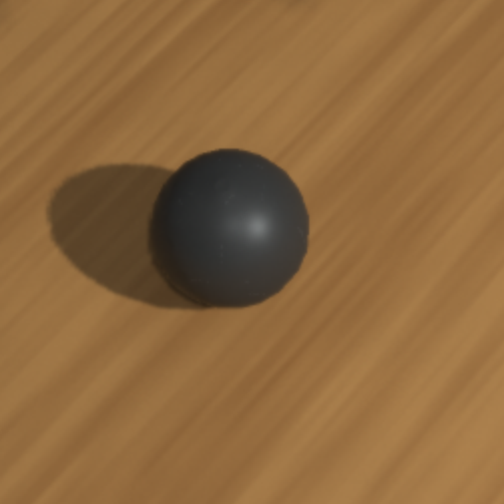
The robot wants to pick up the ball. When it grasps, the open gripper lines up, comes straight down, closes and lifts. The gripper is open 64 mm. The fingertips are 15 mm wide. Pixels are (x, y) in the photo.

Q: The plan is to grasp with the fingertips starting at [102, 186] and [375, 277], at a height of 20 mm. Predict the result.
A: It's held firmly, and lifts cleanly.
